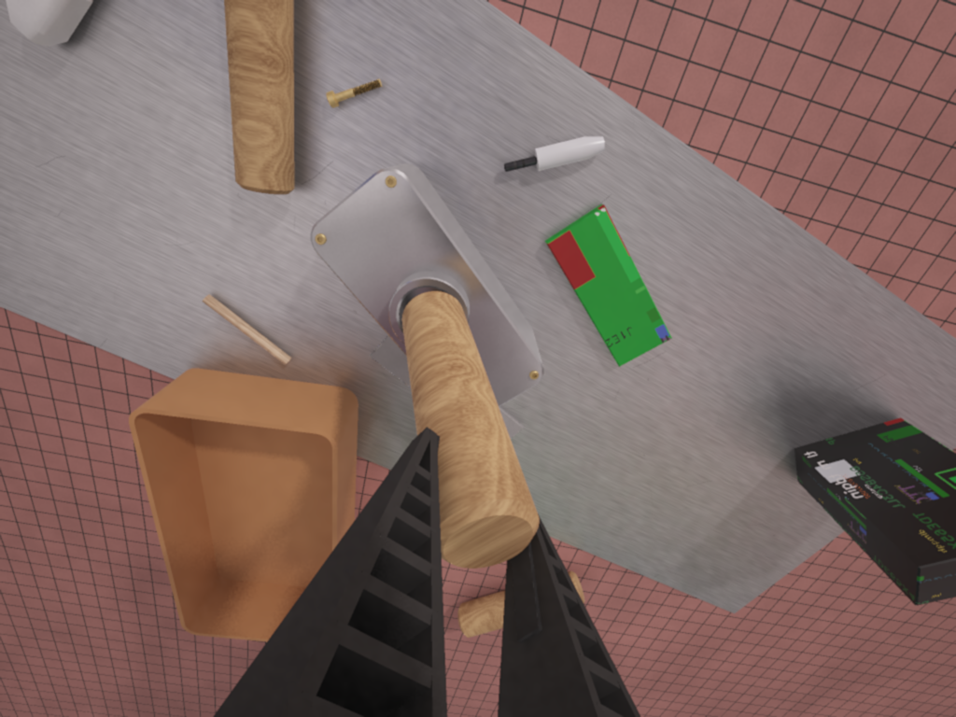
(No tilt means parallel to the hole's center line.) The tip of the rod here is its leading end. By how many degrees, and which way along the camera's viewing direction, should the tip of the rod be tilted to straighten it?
6° away from the camera
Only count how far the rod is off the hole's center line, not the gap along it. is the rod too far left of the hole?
no
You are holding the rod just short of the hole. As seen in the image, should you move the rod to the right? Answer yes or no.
No
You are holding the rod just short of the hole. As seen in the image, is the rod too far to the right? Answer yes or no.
Yes
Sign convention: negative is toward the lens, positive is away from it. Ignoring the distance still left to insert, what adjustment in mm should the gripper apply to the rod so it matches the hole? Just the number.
3
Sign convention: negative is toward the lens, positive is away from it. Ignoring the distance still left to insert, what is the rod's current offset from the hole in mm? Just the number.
-3
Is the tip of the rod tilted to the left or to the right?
The tip is tilted to the left.
